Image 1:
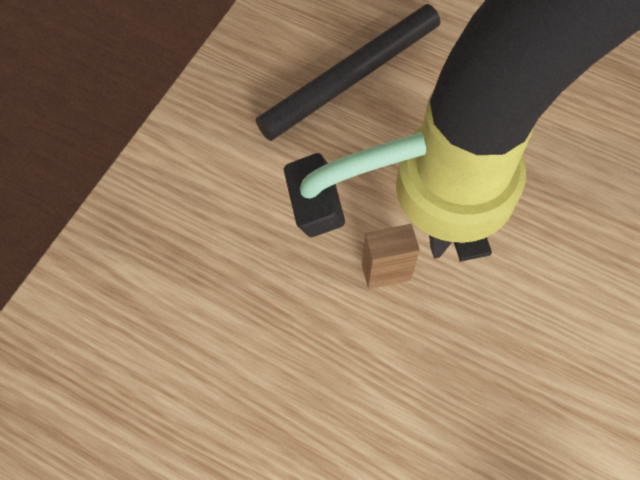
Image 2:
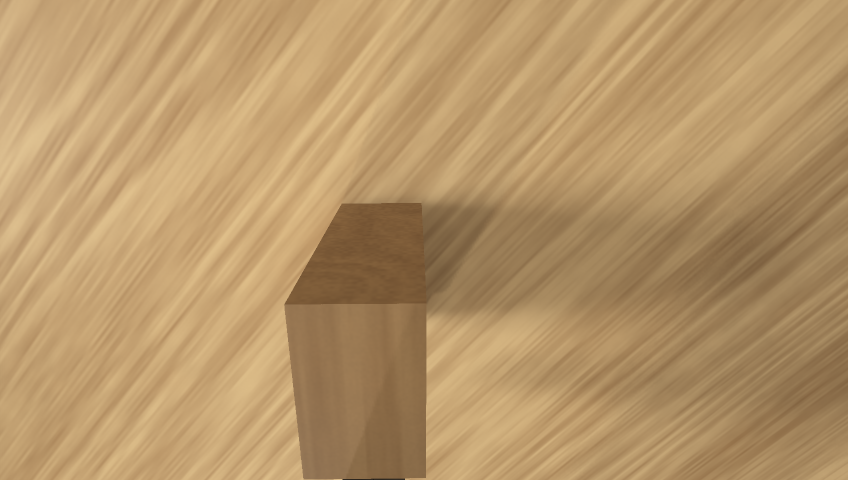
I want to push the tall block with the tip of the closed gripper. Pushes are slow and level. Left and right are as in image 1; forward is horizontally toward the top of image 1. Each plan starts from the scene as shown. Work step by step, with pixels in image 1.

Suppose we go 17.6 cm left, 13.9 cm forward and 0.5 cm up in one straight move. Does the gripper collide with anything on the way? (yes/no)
Path of the gripper's tip: [434, 252] to [232, 110]
Height above the table: 2.2 cm to 2.7 cm
After 1.9 cm, a finger hits the tall block at [413, 228].
Answer: yes

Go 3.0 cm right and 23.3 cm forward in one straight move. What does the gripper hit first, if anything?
Path of the gripper's tip: [434, 252] to [450, 31]
Height above the table: 2.2 cm to 2.2 cm
Nothing is in the way.
Answer: Nothing
